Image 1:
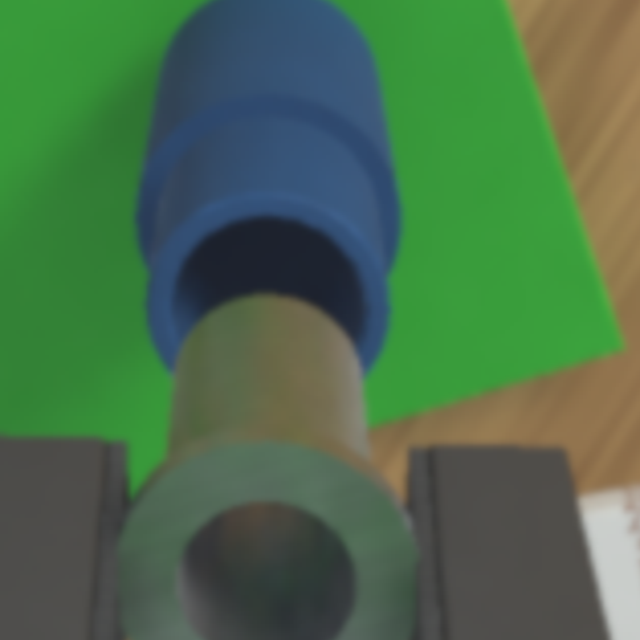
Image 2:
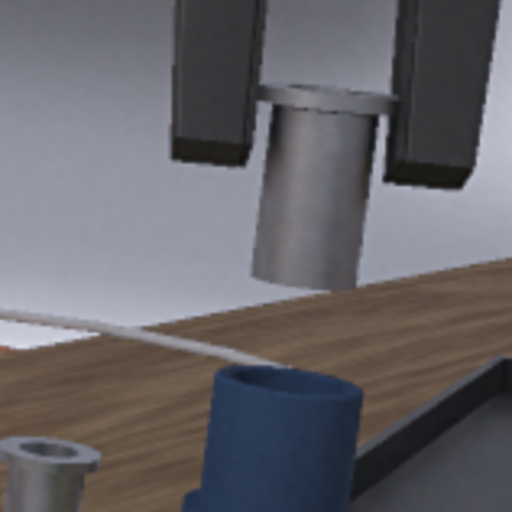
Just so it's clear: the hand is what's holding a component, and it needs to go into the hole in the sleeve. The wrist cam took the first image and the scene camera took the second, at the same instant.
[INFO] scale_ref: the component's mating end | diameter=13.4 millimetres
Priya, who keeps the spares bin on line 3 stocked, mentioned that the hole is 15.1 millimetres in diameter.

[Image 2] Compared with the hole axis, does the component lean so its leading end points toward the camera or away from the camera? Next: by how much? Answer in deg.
0 degrees
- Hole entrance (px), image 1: [267, 309]
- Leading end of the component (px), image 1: [267, 384]
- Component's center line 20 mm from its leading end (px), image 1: [266, 541]
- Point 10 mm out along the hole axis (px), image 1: [267, 370]
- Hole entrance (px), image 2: [289, 380]
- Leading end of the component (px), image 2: [302, 281]
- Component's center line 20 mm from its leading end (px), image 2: [323, 125]
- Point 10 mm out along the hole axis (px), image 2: [299, 304]
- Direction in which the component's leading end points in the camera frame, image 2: [-0.09, 0.98, 0.17]
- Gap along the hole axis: 13.2 mm
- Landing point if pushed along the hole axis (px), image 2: [289, 381]
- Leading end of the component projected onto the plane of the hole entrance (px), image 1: [267, 303]
